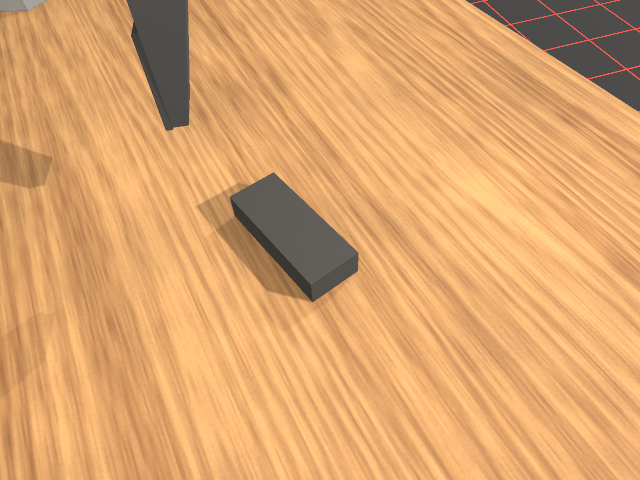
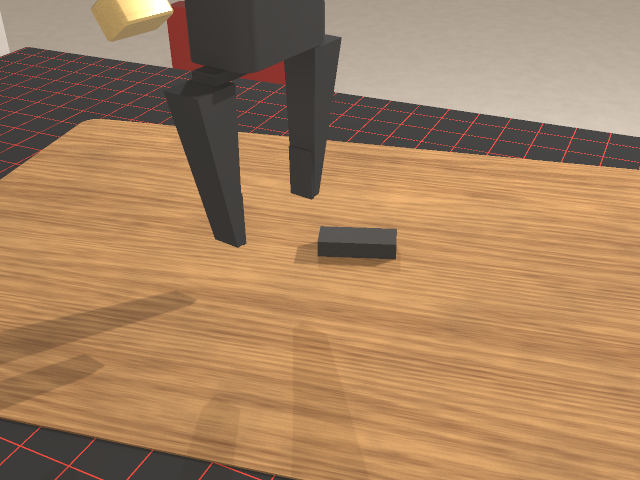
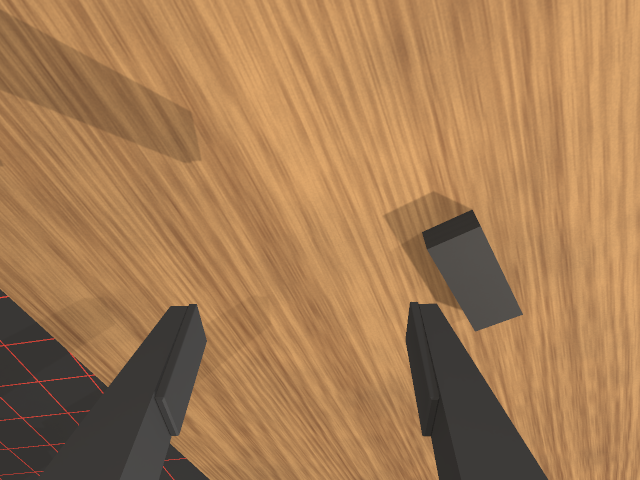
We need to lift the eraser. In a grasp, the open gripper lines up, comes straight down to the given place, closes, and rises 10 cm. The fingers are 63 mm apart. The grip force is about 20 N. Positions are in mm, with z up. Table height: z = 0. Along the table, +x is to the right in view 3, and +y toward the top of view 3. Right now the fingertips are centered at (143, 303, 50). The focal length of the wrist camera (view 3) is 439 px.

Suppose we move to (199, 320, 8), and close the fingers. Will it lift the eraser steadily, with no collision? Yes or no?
No

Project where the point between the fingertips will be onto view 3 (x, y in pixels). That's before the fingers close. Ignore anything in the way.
(464, 205)

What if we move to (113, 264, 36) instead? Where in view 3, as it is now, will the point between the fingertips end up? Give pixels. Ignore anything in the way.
(230, 364)

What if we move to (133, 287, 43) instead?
(279, 338)

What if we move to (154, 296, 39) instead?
(340, 312)

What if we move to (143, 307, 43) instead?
(304, 296)
